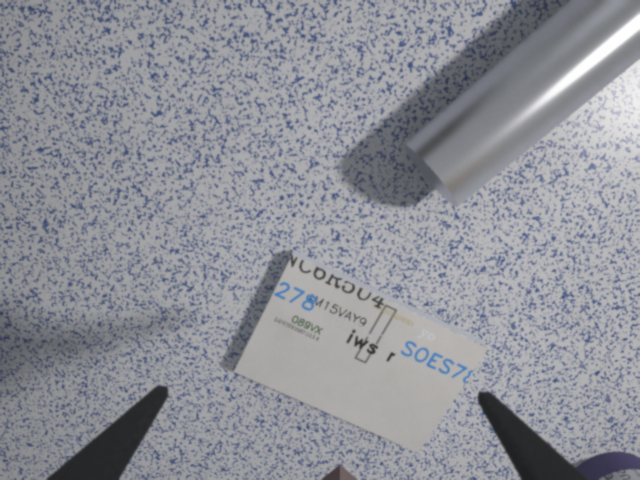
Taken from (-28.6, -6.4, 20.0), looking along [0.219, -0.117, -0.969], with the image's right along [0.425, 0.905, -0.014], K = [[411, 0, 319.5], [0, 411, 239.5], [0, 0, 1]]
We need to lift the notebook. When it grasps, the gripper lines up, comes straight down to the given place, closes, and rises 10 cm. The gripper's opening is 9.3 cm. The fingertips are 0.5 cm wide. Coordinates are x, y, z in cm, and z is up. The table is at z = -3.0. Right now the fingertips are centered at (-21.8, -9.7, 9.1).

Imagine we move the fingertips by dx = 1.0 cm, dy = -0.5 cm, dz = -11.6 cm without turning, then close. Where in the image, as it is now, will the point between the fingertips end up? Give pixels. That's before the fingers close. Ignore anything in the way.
(323, 288)

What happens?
It slips out as the fingers close.

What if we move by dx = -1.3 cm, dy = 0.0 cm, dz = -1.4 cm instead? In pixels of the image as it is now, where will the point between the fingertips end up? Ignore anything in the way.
(305, 336)

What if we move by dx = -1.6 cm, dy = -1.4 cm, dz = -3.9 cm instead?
(273, 312)

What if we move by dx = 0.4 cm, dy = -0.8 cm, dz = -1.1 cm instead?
(306, 393)

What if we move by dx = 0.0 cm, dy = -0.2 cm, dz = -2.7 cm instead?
(319, 350)
